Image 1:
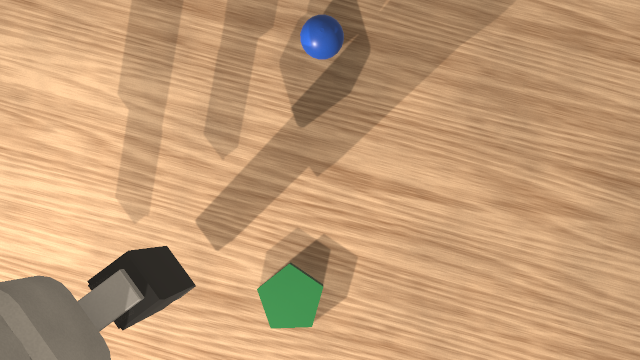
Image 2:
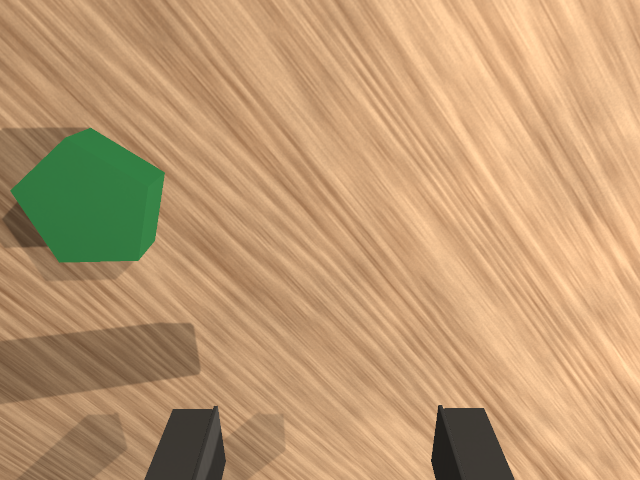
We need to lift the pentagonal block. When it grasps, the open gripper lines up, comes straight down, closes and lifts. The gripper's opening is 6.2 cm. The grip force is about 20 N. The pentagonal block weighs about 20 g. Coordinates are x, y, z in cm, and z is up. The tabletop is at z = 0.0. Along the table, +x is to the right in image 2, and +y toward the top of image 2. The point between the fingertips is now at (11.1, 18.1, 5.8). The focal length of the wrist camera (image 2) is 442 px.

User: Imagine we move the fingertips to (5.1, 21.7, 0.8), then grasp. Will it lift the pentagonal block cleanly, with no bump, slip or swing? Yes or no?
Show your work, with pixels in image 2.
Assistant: Open fingertips: (76, 246) and (246, 245)
Their height above the table: 0.8 cm
Way in: a finger hits the pentagonal block at (63, 261).
Answer: No
